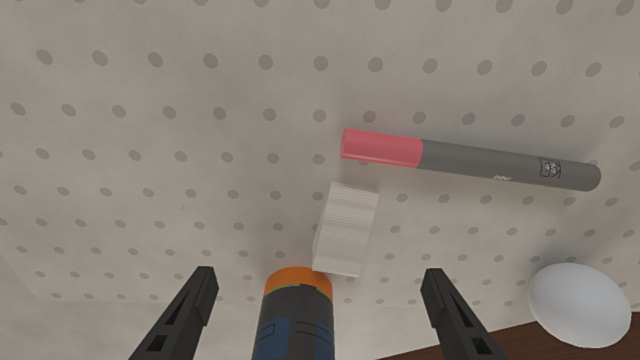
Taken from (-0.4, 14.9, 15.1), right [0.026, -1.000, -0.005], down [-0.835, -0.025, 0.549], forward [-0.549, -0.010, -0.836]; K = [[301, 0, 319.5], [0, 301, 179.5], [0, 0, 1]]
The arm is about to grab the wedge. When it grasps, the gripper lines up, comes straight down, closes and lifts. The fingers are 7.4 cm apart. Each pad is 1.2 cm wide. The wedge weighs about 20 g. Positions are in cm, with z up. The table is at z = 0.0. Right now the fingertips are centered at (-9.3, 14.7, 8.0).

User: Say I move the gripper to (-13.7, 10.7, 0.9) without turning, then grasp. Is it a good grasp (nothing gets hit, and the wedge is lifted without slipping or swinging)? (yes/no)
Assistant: no

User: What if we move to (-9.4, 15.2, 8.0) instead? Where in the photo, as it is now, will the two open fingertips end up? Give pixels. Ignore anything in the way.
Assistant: (203, 279) and (408, 280)

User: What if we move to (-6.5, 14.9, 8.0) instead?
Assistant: (198, 219) and (437, 221)
